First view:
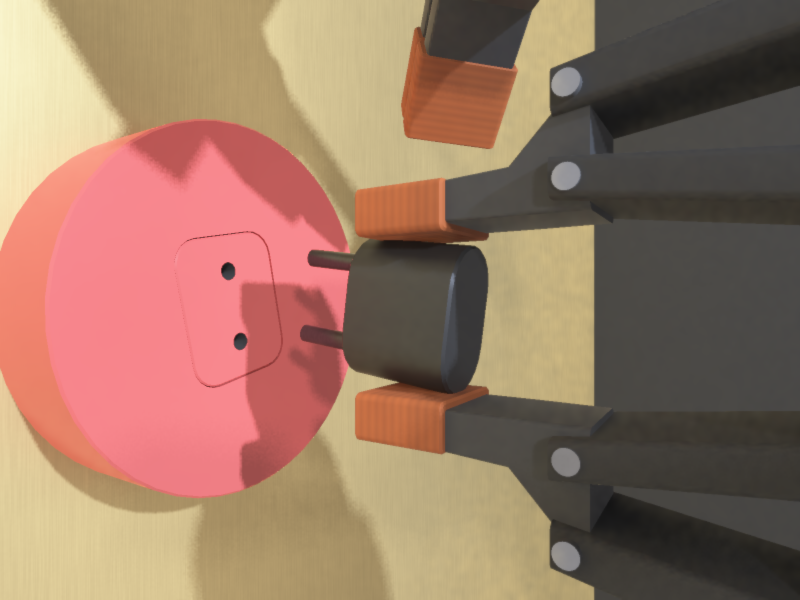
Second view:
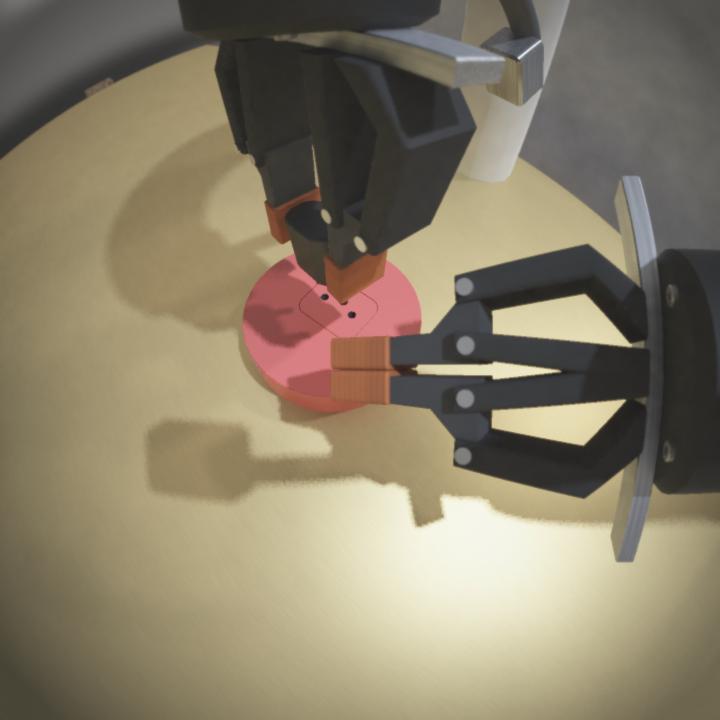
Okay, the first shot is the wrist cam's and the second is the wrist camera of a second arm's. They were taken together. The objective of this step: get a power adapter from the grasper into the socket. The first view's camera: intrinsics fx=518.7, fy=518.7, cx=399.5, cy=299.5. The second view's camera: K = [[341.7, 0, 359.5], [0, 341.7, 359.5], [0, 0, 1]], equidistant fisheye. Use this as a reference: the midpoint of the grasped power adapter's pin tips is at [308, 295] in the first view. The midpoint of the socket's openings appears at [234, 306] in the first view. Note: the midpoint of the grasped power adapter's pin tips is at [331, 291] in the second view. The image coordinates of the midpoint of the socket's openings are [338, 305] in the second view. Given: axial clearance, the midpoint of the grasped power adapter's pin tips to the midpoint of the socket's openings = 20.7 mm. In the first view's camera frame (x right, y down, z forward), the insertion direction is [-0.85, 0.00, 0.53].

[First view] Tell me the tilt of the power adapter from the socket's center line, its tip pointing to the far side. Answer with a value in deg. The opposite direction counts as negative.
-1
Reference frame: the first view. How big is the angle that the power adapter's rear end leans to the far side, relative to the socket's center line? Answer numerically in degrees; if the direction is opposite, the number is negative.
1
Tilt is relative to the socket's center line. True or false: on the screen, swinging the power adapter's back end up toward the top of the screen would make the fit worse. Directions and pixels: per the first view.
False
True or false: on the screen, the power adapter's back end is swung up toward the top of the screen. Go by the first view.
False
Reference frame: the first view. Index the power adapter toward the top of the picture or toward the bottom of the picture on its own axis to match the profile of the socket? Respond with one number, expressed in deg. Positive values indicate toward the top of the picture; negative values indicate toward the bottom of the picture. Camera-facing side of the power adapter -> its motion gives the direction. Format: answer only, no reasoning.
-12
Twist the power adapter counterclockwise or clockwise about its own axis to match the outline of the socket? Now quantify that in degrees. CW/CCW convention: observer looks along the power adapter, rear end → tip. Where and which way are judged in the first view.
counterclockwise, 12°
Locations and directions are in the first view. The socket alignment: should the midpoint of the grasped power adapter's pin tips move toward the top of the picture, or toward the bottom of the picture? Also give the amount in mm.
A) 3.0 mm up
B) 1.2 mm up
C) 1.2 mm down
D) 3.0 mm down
D
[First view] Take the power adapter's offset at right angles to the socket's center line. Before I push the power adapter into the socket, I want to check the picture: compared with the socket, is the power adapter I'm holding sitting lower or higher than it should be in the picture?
higher
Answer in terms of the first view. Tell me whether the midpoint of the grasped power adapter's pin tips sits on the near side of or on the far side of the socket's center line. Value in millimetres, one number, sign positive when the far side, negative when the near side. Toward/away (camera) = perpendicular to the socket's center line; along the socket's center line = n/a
5.7
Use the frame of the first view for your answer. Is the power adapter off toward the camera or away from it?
away
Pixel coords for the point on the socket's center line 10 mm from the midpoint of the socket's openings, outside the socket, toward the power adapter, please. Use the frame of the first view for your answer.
[261, 307]
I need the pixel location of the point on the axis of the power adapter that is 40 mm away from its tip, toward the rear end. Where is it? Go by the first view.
[450, 318]
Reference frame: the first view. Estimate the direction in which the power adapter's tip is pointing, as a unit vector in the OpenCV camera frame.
[-0.85, -0.13, 0.51]
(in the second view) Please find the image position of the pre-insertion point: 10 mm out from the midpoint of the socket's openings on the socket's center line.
[337, 295]
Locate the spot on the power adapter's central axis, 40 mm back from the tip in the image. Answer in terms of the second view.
[318, 226]
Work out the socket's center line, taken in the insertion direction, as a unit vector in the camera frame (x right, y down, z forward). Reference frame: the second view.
[-0.03, 0.43, 0.90]
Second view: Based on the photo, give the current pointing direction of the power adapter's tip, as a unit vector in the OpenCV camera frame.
[0.07, 0.50, 0.86]
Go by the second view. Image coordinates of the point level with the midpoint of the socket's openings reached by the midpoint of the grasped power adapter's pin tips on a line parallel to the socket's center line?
[333, 314]
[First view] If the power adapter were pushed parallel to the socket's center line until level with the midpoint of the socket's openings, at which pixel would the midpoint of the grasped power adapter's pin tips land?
[251, 295]
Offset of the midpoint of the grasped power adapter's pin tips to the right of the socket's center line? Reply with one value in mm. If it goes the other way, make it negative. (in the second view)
-2.9
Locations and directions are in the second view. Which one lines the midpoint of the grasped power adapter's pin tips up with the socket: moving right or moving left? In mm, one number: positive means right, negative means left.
2.9
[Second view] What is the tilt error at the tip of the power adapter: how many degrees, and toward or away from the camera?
5° toward the camera
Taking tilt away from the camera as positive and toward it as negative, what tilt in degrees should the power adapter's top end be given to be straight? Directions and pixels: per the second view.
-5°
